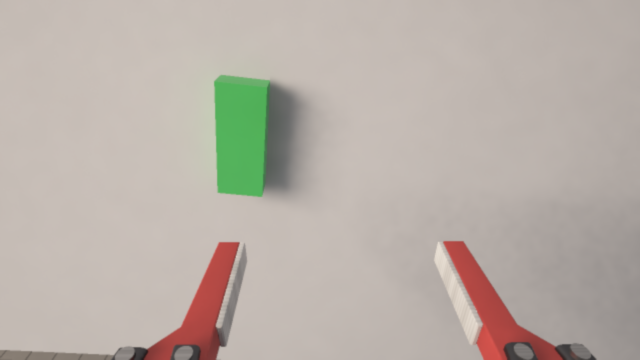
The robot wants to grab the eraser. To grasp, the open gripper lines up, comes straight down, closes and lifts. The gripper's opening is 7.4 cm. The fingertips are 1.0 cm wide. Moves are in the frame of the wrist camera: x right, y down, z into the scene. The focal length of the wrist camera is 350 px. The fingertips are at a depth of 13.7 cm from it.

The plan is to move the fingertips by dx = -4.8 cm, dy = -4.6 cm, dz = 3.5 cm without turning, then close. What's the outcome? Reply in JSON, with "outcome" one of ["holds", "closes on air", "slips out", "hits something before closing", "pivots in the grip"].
{"outcome": "holds"}
